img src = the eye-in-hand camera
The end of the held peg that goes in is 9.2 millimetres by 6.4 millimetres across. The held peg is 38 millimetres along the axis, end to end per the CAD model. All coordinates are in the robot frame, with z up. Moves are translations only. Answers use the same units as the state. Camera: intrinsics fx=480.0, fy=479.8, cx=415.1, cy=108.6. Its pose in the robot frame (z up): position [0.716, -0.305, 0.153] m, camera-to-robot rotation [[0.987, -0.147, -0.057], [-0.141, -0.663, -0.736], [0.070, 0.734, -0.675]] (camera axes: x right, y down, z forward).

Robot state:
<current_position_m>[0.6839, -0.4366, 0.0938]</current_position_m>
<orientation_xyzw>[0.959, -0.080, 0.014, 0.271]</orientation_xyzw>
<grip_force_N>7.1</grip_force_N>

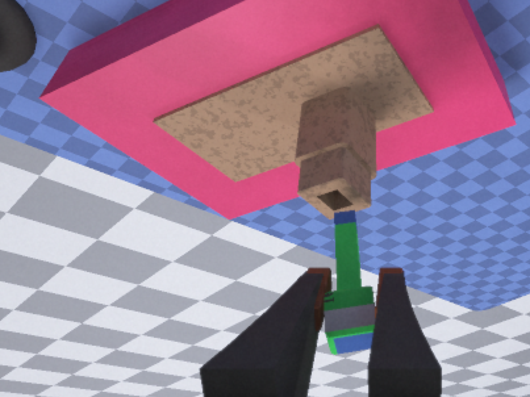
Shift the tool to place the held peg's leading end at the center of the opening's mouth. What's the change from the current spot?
[-0.0036, 0.0004, -0.0074]
